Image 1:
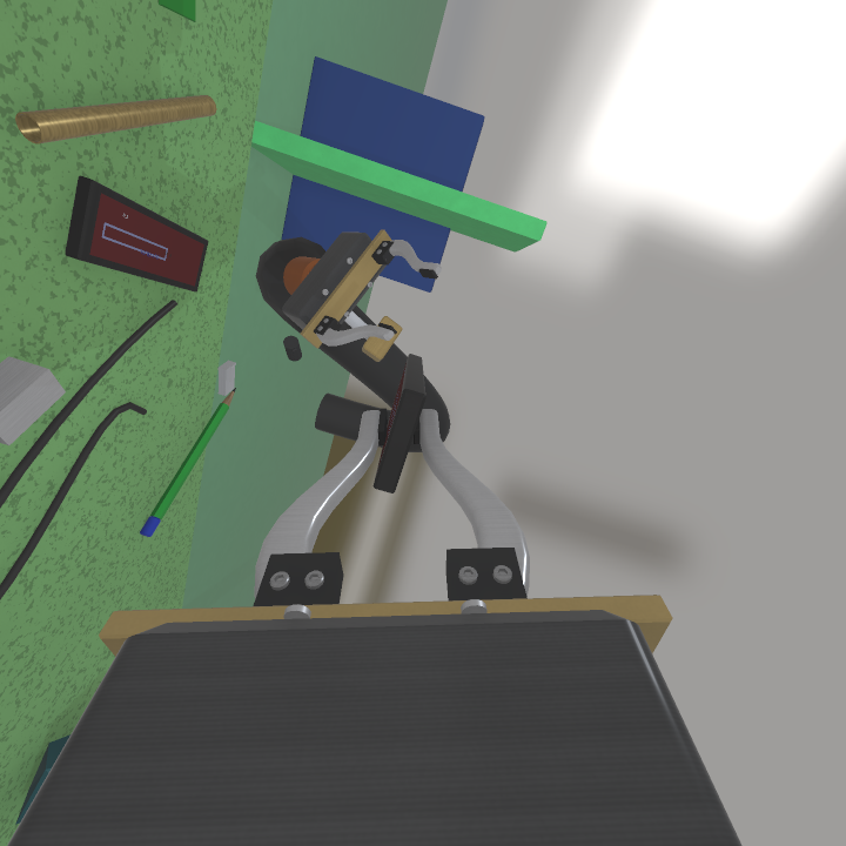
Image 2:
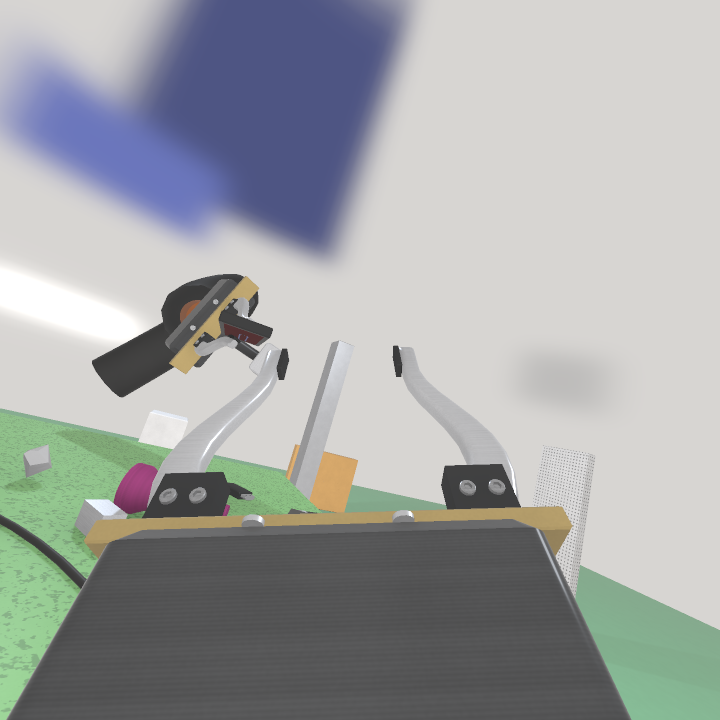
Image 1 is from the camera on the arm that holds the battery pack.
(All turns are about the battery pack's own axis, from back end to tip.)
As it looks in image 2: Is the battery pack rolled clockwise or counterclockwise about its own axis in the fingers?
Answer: Counterclockwise

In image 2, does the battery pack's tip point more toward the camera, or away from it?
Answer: Toward
